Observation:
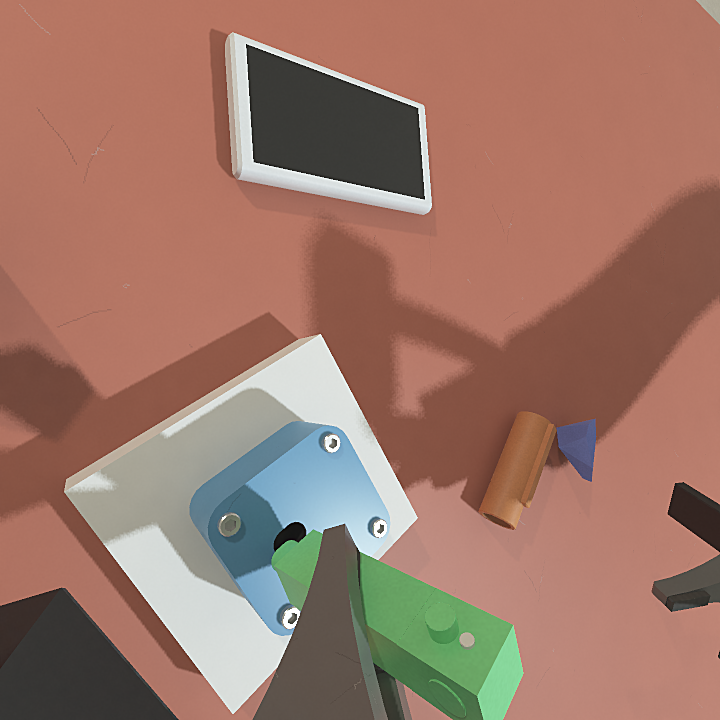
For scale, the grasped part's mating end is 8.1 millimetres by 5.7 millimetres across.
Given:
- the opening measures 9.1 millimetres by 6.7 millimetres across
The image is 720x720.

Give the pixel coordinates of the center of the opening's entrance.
x=290, y=539

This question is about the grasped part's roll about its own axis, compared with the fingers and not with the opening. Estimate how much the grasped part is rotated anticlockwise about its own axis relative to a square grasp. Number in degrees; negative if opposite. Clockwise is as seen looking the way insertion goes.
-5.3

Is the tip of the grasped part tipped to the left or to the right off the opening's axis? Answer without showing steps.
left

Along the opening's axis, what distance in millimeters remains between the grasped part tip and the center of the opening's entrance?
3.4 mm

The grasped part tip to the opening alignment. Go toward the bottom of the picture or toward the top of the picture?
up

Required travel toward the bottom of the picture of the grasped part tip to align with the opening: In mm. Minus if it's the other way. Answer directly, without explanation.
-2.2

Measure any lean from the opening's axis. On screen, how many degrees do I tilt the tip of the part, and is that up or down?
4.5°, down

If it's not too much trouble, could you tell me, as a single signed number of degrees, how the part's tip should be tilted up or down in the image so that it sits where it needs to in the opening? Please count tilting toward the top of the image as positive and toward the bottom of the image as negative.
-4.5°

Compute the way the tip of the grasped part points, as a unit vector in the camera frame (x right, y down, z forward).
[-0.72, -0.03, 0.70]

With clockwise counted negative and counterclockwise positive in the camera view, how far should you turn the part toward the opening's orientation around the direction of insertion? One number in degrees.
+5.5°

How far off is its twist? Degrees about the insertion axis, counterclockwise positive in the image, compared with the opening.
-5.5

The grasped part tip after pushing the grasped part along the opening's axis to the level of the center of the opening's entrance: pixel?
x=278, y=550

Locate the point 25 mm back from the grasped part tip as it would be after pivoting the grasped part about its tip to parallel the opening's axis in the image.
x=334, y=596

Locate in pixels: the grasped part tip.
x=284, y=554

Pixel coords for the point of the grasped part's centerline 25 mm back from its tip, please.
x=356, y=597

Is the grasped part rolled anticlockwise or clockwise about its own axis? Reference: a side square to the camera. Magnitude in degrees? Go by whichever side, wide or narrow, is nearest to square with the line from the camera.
26.7° clockwise

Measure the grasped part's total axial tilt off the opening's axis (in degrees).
13.7
